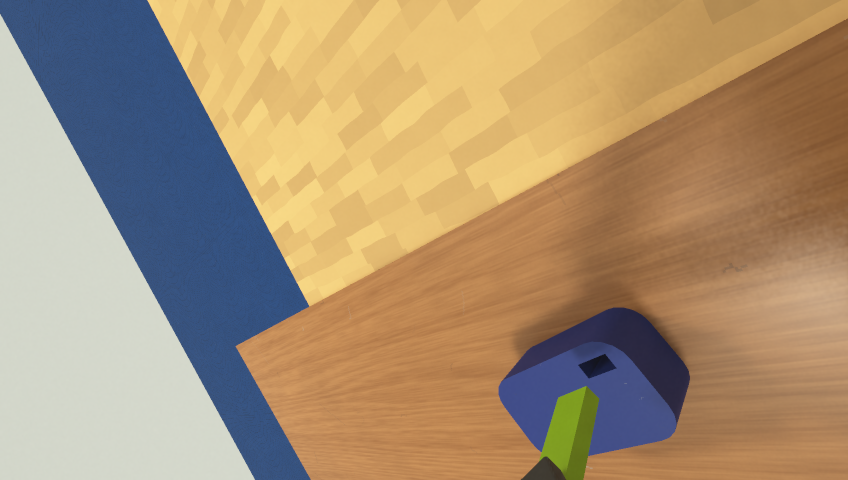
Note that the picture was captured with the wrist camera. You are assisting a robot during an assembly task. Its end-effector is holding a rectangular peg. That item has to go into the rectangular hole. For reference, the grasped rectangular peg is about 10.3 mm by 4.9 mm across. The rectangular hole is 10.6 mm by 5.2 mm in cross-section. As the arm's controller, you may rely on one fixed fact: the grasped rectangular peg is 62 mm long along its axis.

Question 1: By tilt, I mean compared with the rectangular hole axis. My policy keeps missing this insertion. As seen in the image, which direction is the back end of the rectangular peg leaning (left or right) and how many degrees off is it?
Right, 11 degrees
